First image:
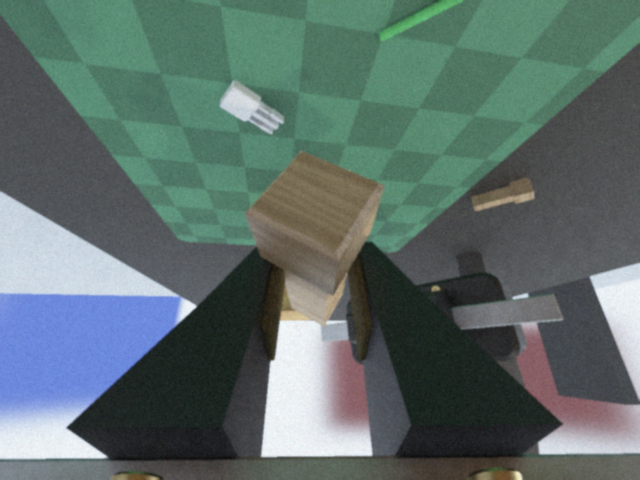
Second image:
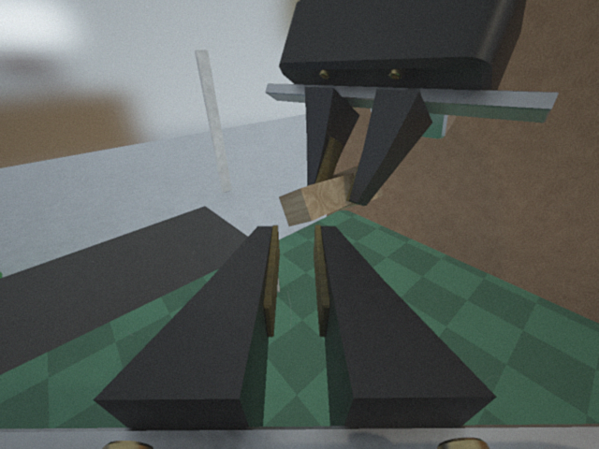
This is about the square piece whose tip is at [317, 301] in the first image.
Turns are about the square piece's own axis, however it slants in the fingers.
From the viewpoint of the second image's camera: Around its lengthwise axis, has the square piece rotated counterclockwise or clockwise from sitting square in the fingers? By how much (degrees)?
counterclockwise, 30°
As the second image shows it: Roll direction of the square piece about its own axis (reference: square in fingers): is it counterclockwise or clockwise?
counterclockwise
